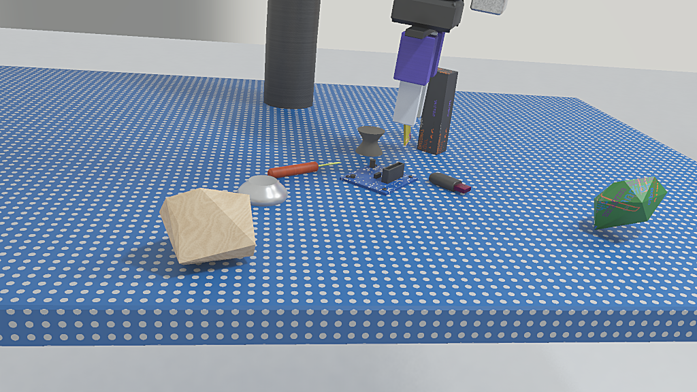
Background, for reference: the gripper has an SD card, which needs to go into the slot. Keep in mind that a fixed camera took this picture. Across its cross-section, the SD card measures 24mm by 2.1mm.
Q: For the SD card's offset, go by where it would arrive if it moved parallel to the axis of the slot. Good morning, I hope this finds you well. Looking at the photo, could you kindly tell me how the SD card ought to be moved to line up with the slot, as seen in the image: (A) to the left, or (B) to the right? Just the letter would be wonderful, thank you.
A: A
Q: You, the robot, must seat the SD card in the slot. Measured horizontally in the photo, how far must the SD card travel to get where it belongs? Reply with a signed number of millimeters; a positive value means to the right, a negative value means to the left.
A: -10 mm
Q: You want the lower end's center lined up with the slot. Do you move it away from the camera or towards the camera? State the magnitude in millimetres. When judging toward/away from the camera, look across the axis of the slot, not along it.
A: Unclear from this view: probably between 16 mm towards and 4 mm towards. I'd look again from closer, or from another side.
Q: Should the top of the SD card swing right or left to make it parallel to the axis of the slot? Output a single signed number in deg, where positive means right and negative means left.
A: 7
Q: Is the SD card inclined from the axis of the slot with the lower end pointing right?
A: Yes
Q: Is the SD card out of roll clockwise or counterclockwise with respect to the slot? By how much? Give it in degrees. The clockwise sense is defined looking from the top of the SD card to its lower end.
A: Counterclockwise, 20 degrees
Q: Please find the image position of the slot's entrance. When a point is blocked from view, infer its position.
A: (393, 166)
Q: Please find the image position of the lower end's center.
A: (407, 142)
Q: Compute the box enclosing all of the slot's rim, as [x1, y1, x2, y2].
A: [384, 162, 402, 169]
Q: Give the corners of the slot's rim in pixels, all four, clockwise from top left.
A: (384, 168), (399, 162), (402, 163), (388, 169)
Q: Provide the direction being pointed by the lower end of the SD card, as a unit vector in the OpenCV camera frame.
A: [0.04, 0.93, 0.38]
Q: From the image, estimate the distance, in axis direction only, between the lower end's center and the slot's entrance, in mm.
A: 24 mm
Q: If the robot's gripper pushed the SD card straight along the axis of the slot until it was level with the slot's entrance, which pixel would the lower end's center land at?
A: (404, 165)
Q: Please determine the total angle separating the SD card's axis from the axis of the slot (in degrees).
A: 7 degrees
